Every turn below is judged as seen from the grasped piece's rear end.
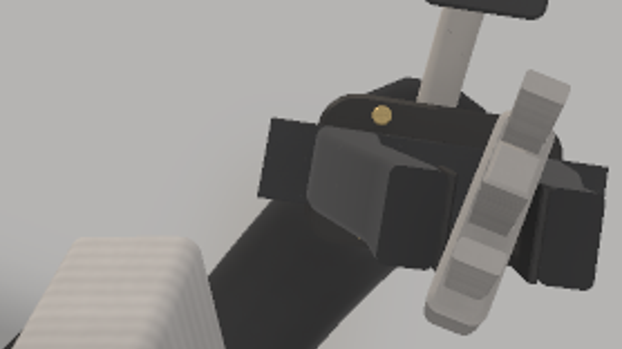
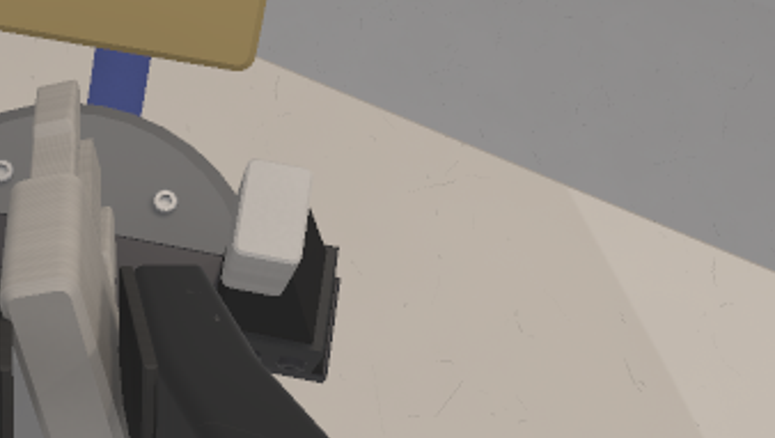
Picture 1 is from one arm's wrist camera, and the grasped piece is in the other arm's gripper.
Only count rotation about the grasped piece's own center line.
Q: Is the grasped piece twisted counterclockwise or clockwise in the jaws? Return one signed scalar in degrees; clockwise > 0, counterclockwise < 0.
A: -14
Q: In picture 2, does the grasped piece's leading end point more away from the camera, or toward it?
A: away
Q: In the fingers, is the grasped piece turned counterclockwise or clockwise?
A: counterclockwise
